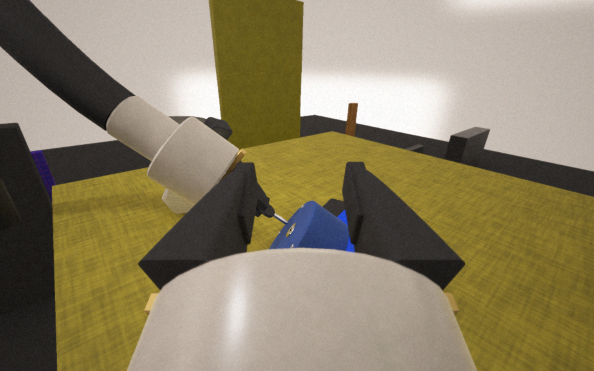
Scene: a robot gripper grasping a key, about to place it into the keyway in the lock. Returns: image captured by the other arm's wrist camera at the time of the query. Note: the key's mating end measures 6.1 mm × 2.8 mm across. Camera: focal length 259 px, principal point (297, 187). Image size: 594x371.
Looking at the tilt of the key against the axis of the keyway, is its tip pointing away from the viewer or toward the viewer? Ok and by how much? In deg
Unclear from this view: somewhere between 23° toward and 16° away. A closer look or another angle would help.

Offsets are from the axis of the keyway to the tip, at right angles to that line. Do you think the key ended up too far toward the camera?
No

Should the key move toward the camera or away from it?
toward

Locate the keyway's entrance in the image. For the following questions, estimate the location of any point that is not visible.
(290, 229)

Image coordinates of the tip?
(287, 223)

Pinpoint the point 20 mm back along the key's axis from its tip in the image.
(274, 214)

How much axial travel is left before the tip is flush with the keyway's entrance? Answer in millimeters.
0.7 mm

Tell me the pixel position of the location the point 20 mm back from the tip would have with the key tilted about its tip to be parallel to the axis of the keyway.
(274, 214)

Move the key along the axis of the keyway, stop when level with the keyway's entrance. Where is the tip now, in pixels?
(287, 223)

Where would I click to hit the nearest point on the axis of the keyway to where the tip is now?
(290, 229)
